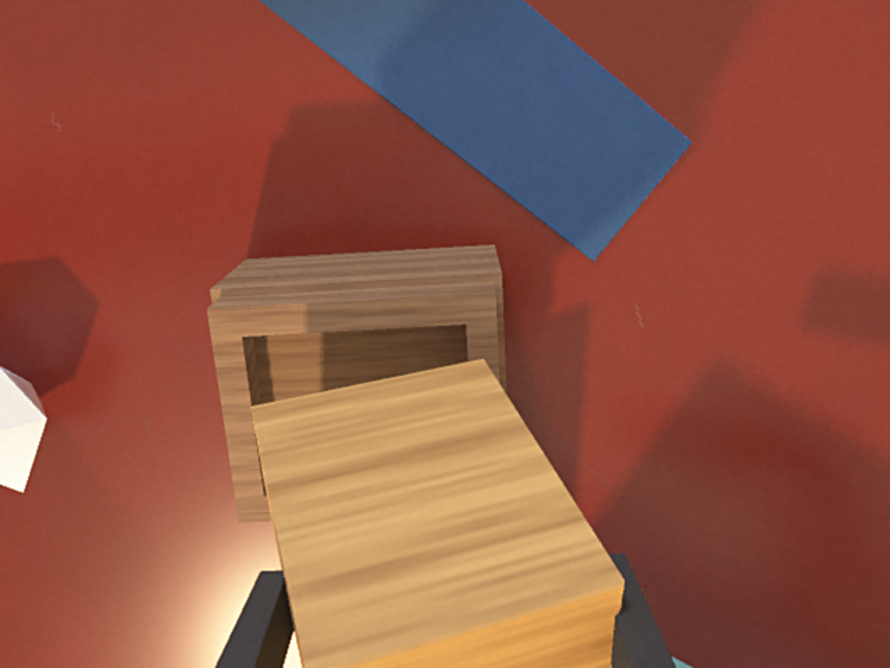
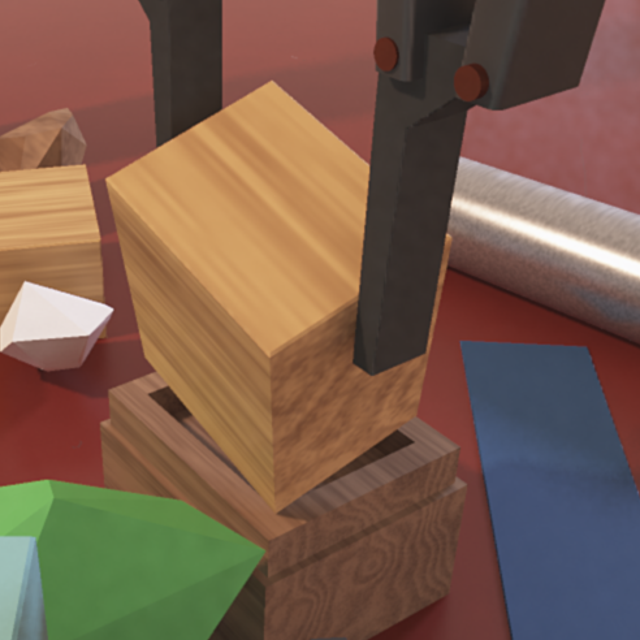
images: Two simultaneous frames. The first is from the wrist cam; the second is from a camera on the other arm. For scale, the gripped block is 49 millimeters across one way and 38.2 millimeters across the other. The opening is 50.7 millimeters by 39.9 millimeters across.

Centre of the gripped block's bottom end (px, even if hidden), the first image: (376, 450)
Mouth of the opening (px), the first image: (361, 413)
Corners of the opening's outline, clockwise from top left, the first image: (241, 336), (466, 324), (475, 485), (263, 495)
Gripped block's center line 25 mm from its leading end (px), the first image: (408, 532)
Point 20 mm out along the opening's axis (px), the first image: (351, 449)
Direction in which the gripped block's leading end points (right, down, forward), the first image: [-0.32, -0.53, 0.79]
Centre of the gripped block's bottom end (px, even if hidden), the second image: (275, 386)
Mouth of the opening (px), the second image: (275, 417)
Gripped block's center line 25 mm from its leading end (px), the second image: (274, 325)
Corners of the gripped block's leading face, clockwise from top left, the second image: (148, 358), (276, 277), (412, 416), (275, 511)
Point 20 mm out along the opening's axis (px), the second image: (278, 345)
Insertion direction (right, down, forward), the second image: [0.04, 0.83, 0.55]
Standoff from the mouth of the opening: 12.8 mm
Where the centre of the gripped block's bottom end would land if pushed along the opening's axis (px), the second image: (274, 431)
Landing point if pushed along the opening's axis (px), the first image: (381, 427)
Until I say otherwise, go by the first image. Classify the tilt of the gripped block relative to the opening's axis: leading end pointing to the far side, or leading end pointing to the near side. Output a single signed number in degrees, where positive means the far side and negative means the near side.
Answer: -11
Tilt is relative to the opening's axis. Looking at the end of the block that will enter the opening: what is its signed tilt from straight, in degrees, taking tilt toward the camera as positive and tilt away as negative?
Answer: 11°
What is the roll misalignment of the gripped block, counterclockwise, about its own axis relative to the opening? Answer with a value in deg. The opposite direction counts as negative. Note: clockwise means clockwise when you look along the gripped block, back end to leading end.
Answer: 0
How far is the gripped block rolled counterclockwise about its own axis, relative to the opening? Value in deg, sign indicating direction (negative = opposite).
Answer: 0
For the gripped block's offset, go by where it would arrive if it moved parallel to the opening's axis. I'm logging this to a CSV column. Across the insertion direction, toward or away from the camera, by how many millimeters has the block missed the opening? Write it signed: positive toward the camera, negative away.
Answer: -2.3
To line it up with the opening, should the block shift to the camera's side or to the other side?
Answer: the camera's side
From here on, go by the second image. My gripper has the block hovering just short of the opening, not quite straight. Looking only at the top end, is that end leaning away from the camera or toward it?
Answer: Toward the camera.
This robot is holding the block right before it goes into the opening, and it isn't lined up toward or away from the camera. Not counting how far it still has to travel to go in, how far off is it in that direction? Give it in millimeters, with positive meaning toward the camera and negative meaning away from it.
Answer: +5.7 mm
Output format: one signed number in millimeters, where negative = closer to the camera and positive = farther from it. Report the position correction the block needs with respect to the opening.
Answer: 5.7
